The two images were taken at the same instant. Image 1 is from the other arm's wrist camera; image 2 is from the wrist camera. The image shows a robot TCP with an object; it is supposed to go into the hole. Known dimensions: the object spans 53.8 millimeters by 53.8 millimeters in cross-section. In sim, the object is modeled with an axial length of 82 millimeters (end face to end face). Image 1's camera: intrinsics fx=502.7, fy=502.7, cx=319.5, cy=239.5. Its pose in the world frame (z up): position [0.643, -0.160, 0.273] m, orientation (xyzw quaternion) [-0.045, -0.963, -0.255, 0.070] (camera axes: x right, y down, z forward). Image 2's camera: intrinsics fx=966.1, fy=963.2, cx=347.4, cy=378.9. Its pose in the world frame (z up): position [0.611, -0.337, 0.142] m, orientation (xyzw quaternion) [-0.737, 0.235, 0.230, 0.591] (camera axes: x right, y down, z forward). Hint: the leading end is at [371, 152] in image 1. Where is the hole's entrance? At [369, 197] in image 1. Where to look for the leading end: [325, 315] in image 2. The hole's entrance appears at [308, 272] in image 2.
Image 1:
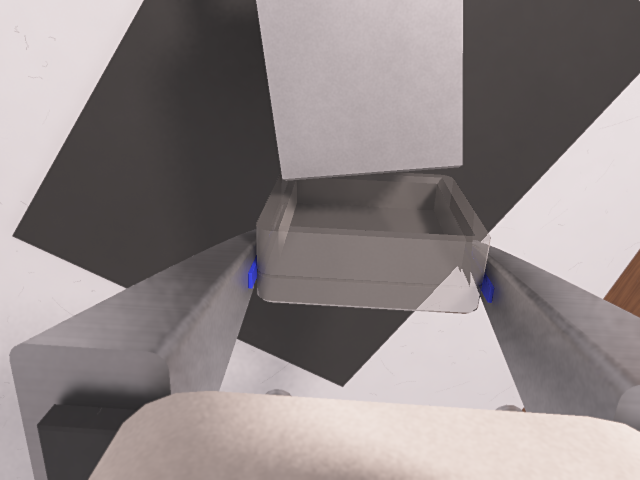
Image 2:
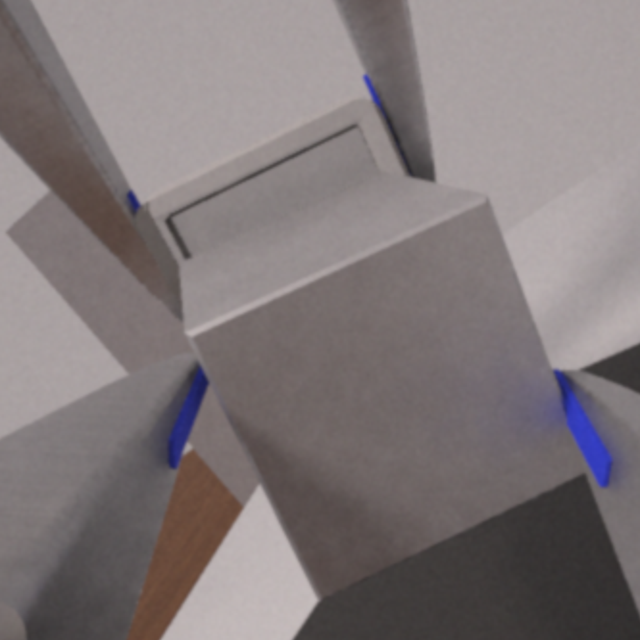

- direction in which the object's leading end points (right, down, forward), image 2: [-0.18, -0.25, 0.95]
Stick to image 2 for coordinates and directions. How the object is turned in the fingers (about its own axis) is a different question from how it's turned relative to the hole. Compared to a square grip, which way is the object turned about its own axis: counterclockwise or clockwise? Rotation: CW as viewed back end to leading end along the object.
counterclockwise
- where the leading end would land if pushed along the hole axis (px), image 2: [323, 302]
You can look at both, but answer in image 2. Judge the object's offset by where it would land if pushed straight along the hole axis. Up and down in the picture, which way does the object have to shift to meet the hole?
Up
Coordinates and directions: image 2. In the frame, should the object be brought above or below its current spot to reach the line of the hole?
Above
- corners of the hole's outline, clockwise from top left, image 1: [297, 171], [437, 178], [467, 233], [278, 222]
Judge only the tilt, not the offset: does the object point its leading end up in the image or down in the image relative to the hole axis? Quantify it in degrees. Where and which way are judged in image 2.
4.1° down
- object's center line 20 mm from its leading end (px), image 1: [367, 93]
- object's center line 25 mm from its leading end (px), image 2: [342, 336]
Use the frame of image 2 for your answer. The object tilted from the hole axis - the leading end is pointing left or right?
left
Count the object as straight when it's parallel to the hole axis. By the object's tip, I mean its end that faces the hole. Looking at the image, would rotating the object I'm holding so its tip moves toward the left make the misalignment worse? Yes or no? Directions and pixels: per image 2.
Yes
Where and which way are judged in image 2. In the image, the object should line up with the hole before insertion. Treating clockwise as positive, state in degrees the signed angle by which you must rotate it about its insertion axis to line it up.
-2.4°
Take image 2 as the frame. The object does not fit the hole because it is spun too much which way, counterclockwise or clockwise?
clockwise
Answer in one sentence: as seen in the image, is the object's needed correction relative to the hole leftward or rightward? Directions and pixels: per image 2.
Its needed correction is leftward.
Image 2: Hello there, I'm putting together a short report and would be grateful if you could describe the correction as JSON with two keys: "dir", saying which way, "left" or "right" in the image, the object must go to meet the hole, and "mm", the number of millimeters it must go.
{"dir": "left", "mm": 3.9}
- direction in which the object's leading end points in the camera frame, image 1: [0.11, 0.91, 0.40]
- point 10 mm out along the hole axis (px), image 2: [308, 280]
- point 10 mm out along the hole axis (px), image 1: [371, 169]
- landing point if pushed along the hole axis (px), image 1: [368, 189]
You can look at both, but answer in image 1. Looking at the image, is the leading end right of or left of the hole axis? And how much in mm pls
0.5 mm left
